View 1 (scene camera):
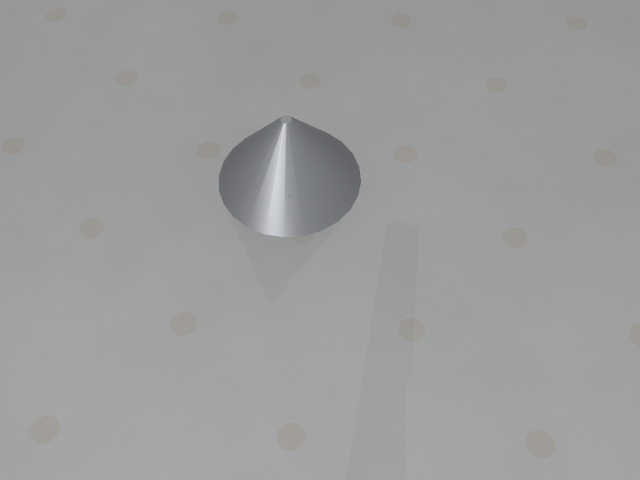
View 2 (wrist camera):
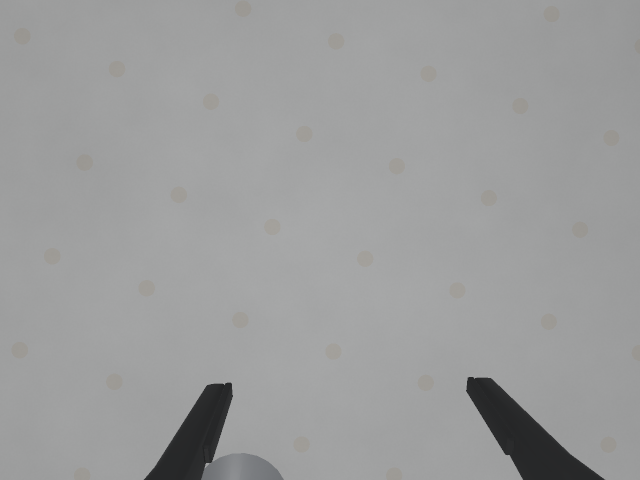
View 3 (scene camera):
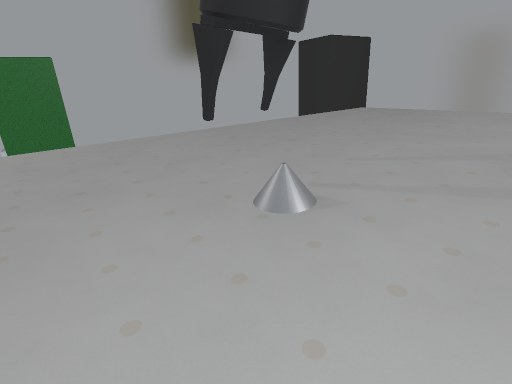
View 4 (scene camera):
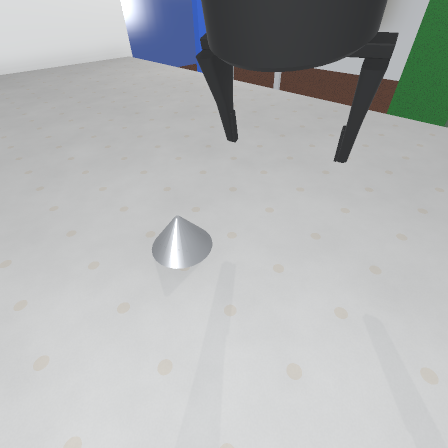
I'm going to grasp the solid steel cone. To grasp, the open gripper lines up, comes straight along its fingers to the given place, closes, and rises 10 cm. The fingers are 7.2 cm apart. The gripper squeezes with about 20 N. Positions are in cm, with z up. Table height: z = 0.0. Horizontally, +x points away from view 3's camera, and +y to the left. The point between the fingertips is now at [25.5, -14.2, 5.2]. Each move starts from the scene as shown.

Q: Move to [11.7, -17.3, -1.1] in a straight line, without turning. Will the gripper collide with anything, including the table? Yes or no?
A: Yes

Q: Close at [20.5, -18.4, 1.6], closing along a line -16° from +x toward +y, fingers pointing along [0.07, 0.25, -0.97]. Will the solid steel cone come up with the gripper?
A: No.
